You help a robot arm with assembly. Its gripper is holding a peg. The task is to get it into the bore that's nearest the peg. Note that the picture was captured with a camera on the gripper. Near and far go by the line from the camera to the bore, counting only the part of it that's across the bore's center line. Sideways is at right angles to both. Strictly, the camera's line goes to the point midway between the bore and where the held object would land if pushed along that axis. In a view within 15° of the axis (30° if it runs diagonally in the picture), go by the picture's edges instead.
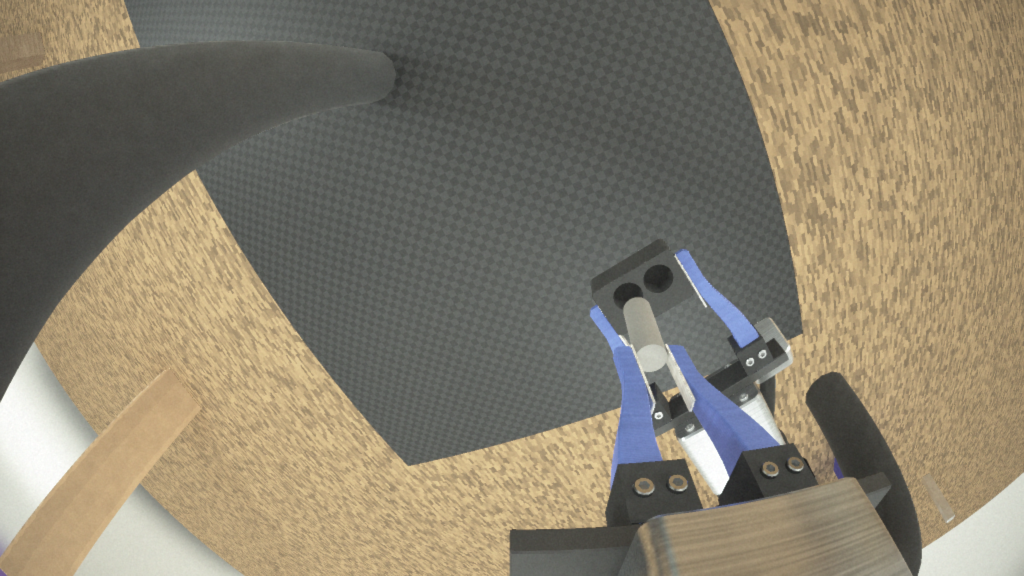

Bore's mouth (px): [628, 296]
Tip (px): [636, 309]
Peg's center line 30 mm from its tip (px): [648, 347]
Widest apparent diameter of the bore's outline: 30 px
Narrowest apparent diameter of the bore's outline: 27 px
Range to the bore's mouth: 20.7 cm
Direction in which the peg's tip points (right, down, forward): [0.12, -0.43, 0.90]
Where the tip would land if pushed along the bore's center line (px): [629, 287]
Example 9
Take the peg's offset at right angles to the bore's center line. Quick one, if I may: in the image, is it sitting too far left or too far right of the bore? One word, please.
right
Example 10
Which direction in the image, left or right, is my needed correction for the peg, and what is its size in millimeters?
Left, 2.1 mm
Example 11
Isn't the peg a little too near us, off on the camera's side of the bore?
Yes
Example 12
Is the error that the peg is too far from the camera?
No
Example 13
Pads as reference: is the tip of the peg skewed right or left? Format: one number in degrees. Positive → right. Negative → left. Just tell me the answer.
6
